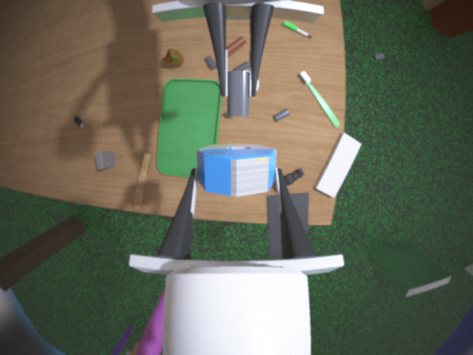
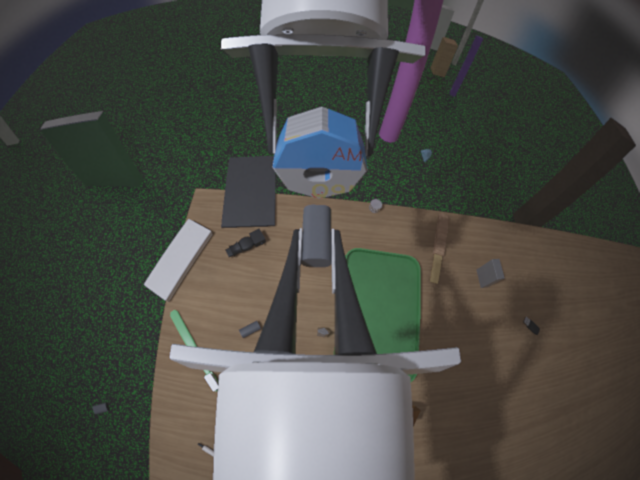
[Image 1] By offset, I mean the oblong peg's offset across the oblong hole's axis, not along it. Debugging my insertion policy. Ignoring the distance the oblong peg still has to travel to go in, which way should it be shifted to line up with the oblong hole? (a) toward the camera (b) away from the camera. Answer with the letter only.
a
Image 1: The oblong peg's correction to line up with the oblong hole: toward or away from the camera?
Toward
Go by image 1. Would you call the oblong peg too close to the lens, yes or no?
No
